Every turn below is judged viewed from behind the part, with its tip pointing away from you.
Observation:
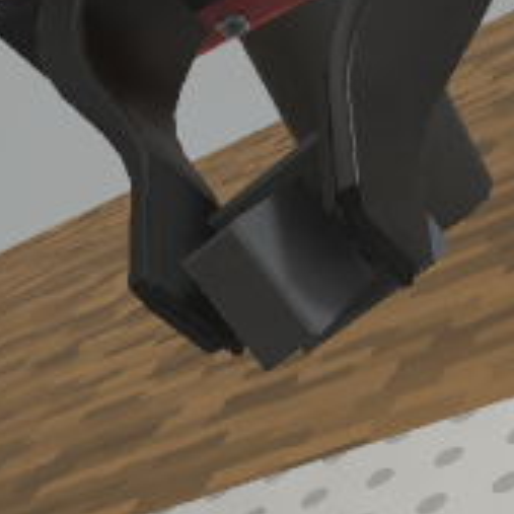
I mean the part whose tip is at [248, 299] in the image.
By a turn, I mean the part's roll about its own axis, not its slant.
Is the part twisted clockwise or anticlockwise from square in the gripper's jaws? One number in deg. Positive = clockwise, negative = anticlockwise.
13
